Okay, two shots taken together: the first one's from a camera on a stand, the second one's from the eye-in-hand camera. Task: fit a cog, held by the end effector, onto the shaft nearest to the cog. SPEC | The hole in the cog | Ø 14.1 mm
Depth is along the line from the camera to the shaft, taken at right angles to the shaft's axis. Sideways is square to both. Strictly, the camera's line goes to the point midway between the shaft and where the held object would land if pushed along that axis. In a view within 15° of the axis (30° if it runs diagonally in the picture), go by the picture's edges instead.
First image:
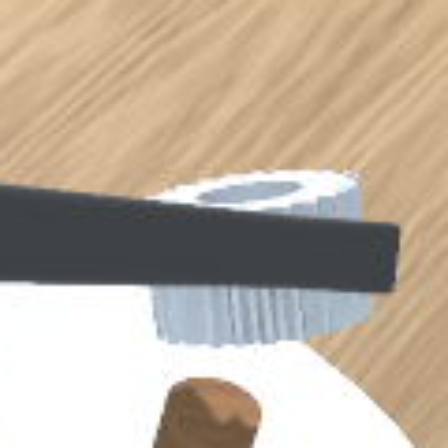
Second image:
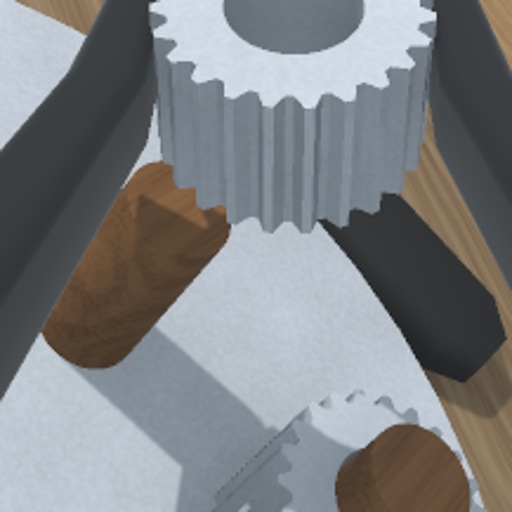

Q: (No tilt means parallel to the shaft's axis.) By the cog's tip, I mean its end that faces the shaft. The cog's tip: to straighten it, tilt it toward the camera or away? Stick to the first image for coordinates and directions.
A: Away, by 21°.
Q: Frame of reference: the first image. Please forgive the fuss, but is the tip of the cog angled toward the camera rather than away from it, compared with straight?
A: Yes
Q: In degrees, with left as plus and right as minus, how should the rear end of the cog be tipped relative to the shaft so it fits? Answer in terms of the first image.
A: -21°
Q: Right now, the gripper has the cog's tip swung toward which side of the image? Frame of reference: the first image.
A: Right
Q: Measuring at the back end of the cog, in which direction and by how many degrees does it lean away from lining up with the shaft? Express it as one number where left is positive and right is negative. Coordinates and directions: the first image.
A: +21°
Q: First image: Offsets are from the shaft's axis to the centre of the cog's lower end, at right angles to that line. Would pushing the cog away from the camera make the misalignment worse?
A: No
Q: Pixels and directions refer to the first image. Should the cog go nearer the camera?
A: No
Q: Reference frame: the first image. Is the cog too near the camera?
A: Yes
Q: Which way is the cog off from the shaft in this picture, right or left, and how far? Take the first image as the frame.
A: Right, 3.0 mm
